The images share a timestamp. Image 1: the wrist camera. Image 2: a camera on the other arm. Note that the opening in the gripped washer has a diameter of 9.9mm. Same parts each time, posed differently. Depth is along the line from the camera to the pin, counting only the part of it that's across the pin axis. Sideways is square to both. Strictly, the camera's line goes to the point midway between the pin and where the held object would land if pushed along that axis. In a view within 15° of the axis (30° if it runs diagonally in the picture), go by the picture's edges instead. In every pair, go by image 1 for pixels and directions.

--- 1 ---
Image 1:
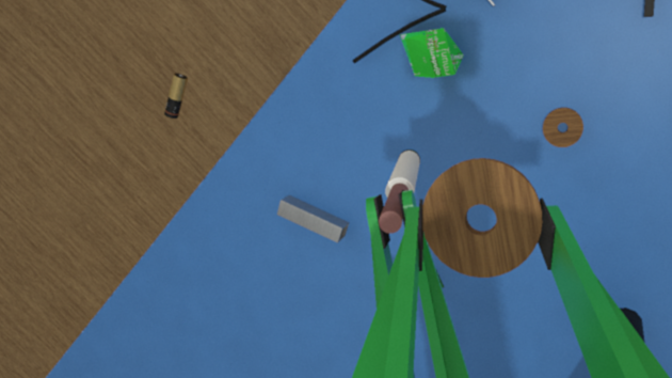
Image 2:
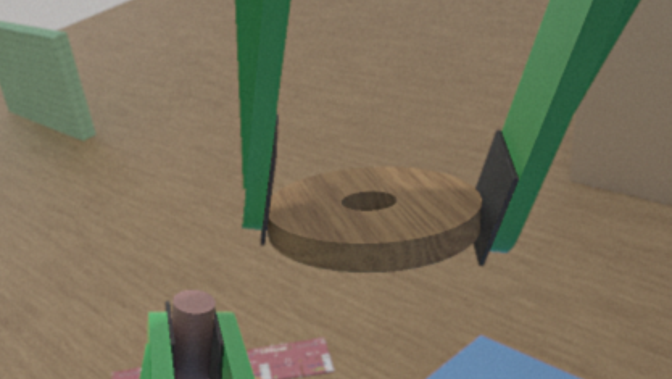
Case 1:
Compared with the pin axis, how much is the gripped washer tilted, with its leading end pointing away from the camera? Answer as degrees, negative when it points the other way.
+4.1

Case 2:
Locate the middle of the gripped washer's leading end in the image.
[482, 216]

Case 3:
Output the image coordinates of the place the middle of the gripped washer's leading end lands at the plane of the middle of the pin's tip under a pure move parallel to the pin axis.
[478, 203]

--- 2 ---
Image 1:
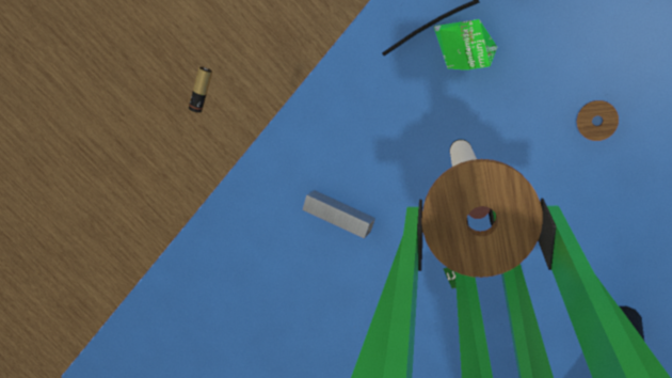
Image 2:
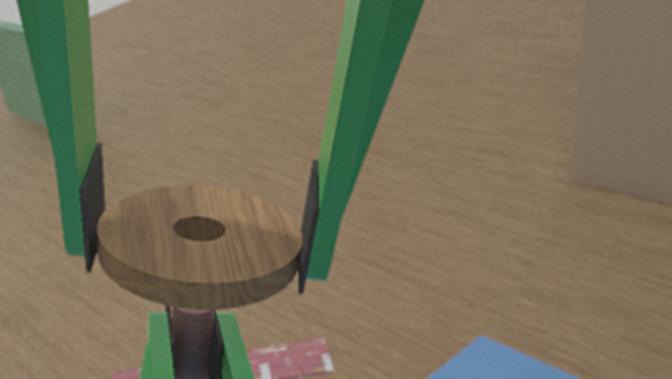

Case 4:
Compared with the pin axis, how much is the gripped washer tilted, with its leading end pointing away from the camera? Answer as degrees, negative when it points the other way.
0.0

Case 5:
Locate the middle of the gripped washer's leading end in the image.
[480, 216]

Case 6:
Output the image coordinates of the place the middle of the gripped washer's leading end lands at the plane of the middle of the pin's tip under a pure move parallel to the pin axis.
[478, 207]

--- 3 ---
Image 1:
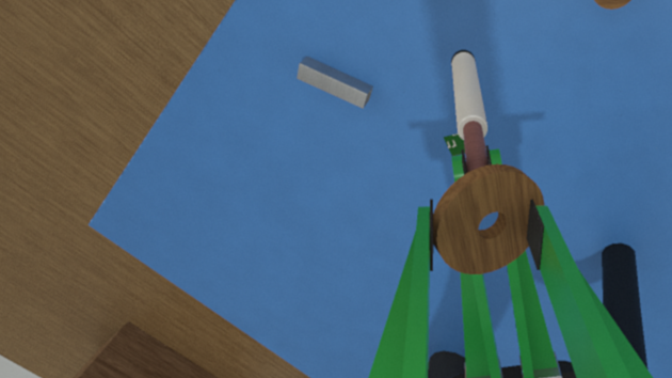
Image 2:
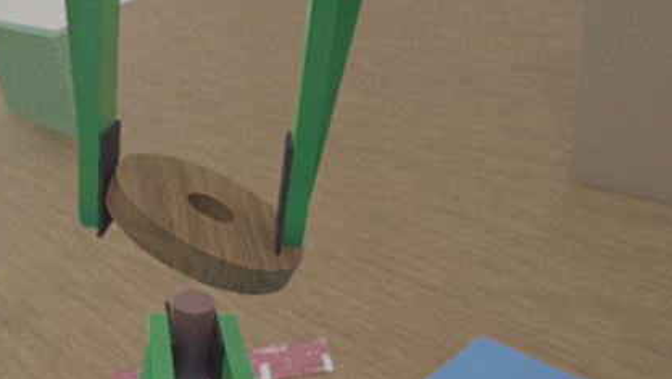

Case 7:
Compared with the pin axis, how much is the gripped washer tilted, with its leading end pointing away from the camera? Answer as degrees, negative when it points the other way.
+0.7

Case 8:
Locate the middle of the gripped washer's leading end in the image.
[484, 216]

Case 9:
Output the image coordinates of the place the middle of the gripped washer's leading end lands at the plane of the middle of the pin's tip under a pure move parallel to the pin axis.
[481, 190]

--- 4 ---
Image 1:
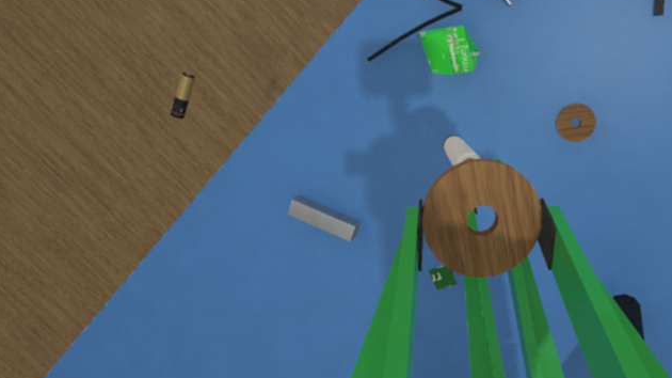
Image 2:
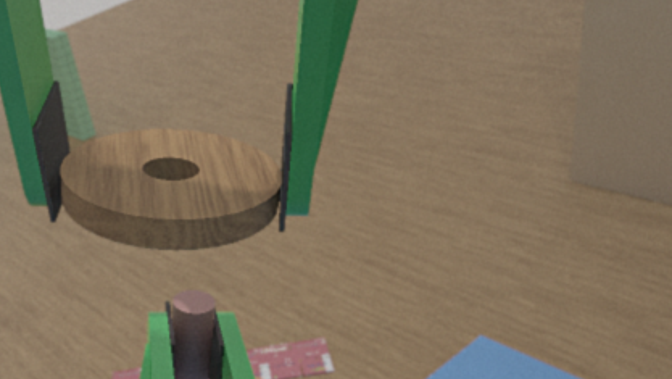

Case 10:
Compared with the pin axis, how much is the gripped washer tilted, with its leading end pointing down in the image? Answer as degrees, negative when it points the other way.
0.0

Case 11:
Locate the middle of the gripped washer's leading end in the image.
[480, 216]

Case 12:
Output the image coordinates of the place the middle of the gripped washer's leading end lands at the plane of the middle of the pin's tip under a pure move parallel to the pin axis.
[470, 199]

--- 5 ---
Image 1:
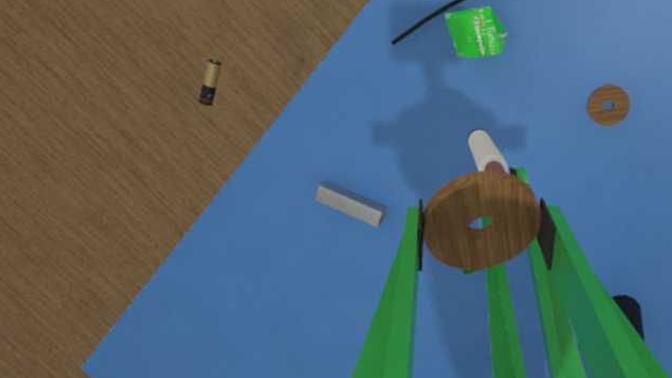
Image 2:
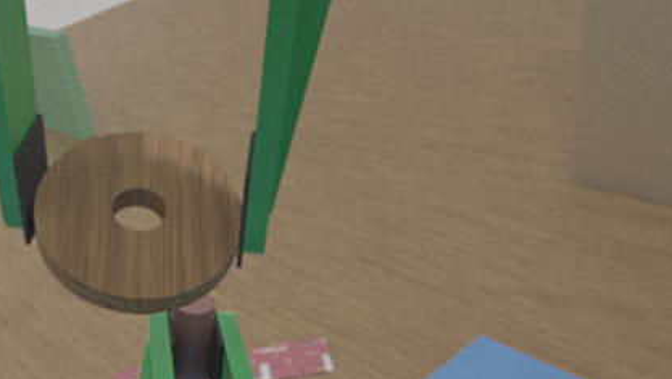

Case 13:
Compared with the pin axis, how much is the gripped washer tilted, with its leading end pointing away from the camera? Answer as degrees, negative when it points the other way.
-25.3

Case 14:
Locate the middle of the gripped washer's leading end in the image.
[479, 217]

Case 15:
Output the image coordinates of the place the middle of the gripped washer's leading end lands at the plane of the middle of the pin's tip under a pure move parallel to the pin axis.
[475, 203]

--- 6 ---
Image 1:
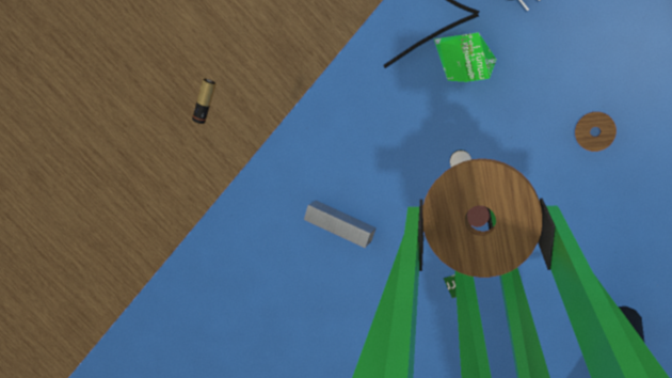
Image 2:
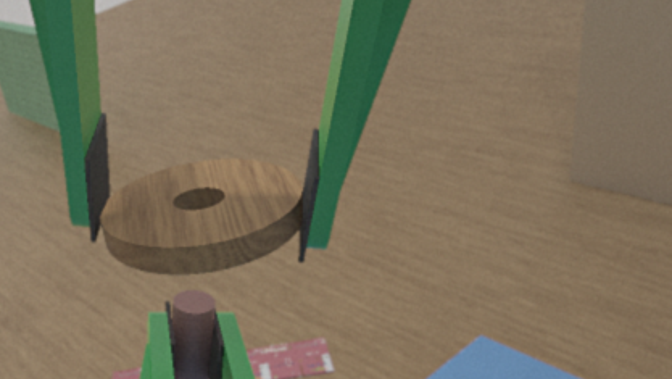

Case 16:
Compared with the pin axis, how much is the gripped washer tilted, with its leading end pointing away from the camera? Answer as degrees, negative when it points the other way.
+4.0

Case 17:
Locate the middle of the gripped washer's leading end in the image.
[482, 216]

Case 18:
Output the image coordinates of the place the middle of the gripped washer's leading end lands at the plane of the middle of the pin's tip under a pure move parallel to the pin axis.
[478, 205]
